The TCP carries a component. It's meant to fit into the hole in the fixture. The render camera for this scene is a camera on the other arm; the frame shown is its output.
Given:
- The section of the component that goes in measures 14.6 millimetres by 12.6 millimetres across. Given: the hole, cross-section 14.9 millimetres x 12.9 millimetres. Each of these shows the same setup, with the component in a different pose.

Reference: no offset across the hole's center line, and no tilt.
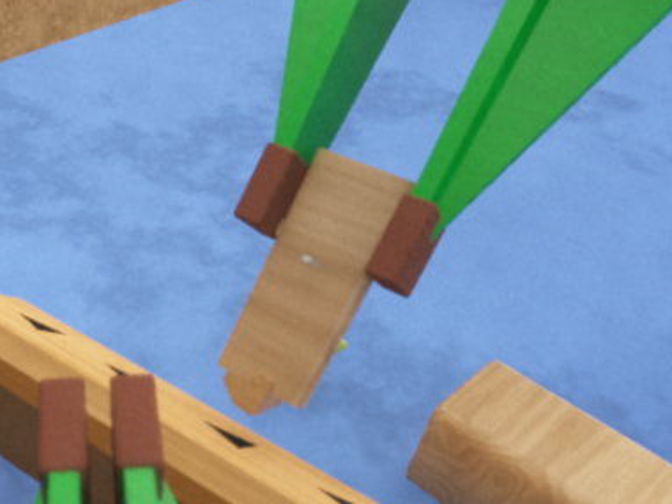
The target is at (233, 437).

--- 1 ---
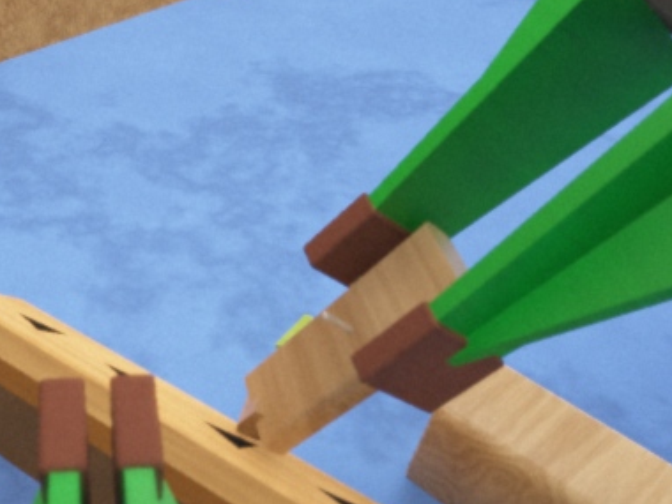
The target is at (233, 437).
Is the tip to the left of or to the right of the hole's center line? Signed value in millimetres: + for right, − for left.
1.4
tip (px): (244, 429)

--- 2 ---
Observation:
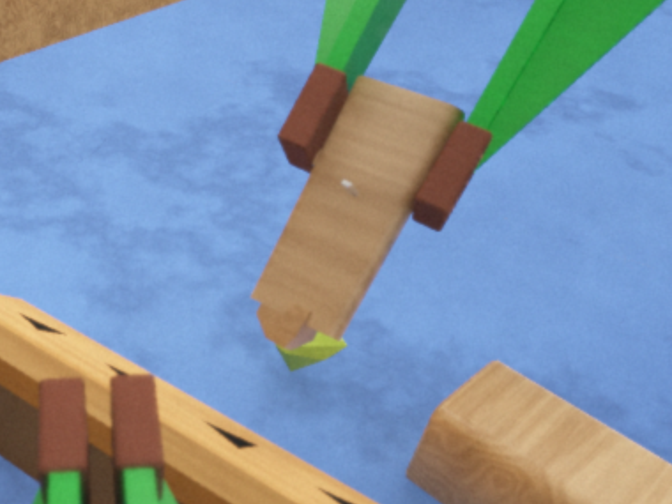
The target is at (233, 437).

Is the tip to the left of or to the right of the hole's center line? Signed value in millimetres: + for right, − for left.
0.0
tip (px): (280, 345)

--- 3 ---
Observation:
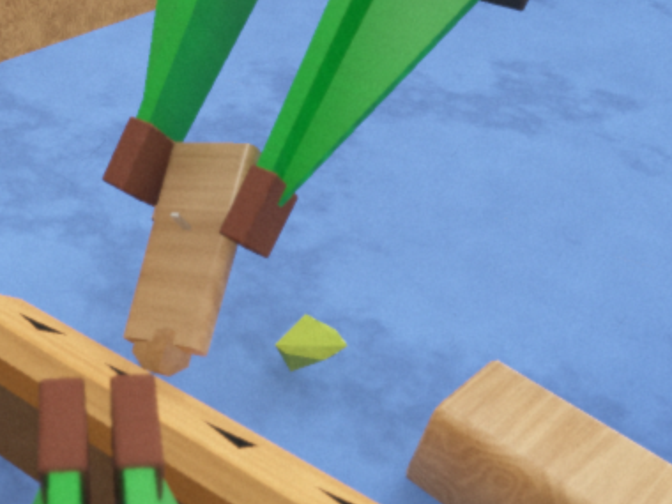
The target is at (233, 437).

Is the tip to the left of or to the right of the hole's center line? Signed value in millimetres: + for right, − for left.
-22.4
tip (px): (157, 372)

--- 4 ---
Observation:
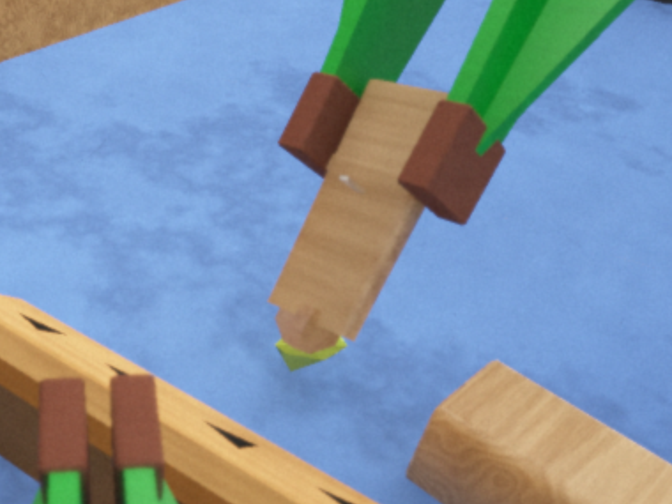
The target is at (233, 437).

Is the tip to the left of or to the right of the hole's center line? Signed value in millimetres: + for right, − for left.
3.3
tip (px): (295, 348)

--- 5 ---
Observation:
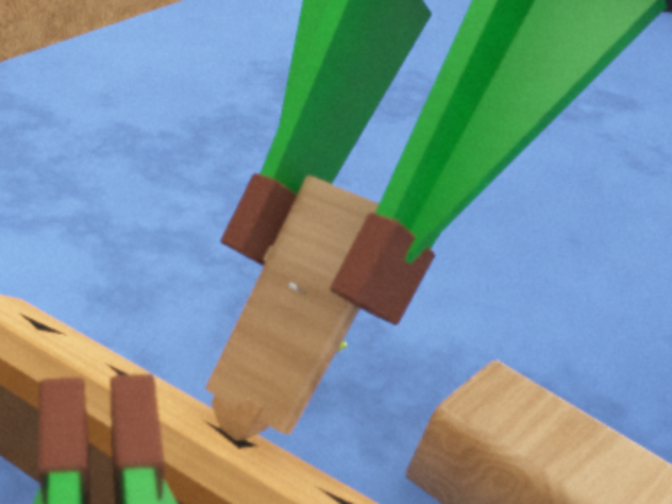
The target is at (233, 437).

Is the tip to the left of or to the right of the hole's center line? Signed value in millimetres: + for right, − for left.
0.0
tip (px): (233, 436)
